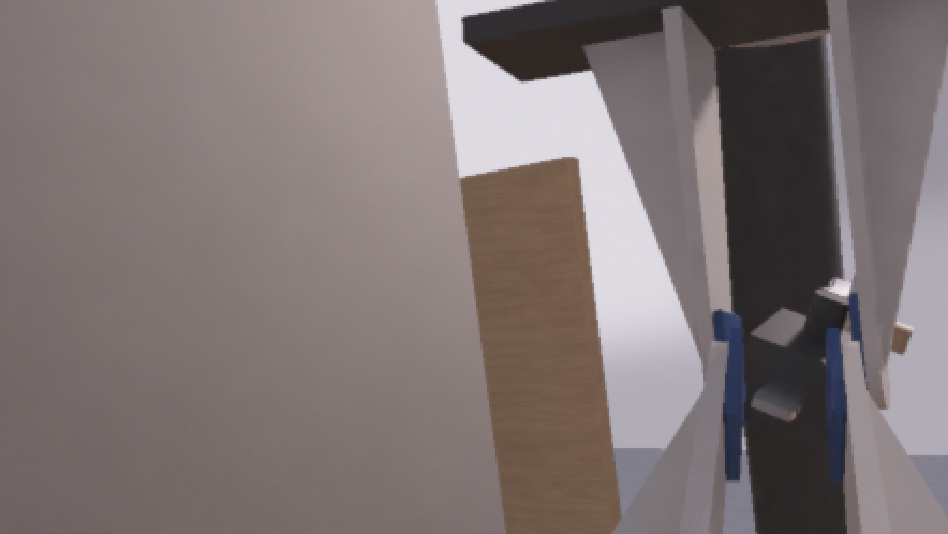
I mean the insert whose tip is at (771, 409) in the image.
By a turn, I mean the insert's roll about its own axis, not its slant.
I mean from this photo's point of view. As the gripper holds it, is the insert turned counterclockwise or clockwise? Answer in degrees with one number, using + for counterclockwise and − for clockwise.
-27
